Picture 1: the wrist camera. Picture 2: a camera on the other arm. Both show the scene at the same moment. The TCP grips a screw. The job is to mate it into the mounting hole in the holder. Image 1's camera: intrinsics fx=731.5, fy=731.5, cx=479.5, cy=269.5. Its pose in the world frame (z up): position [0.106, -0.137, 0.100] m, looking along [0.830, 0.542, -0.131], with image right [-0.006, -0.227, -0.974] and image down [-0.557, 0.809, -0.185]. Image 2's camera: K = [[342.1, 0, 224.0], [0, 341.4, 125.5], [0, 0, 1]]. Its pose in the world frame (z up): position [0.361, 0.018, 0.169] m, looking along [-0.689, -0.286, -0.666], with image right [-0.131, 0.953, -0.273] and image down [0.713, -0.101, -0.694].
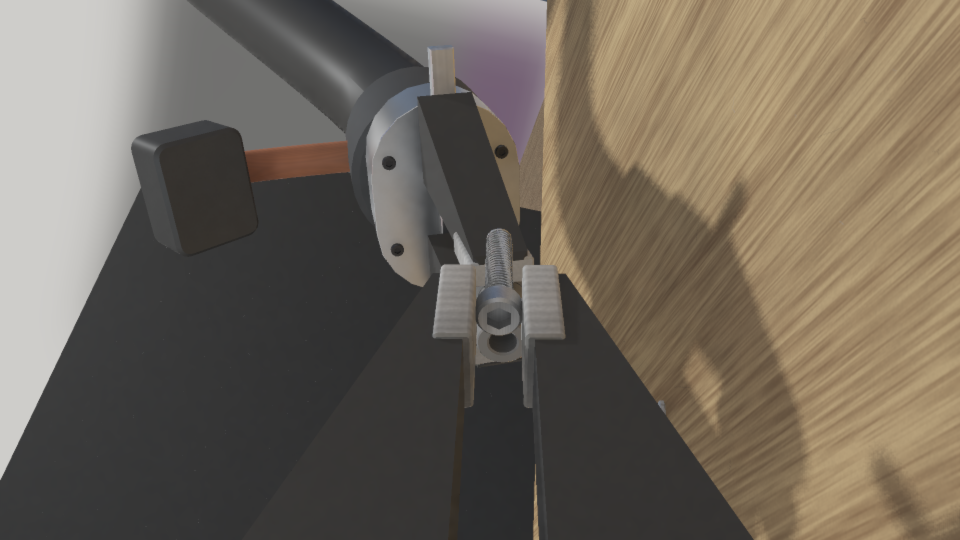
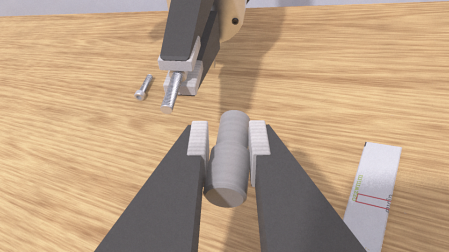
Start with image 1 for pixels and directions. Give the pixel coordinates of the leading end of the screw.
[499, 239]

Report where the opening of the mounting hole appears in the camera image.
[502, 343]

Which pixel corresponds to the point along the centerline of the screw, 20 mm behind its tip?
[499, 289]

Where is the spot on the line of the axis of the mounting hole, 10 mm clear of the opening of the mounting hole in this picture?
[503, 368]

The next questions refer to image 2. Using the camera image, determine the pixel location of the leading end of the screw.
[166, 110]

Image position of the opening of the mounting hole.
[235, 120]

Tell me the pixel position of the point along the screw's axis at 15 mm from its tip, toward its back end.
[173, 88]

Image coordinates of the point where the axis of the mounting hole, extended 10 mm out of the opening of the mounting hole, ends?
[237, 104]

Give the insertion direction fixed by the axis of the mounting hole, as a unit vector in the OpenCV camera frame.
[-0.12, 0.73, -0.67]

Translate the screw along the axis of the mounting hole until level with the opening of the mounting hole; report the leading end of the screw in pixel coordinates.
[164, 114]

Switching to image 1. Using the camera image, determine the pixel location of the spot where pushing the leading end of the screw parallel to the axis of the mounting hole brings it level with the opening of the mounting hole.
[499, 232]

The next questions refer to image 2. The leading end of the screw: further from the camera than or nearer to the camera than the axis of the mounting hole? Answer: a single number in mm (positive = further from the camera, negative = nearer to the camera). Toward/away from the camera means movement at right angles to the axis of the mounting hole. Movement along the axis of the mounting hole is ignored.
7.3

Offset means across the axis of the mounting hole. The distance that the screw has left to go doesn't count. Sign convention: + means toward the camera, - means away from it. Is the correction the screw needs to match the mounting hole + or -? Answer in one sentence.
The correction is +.
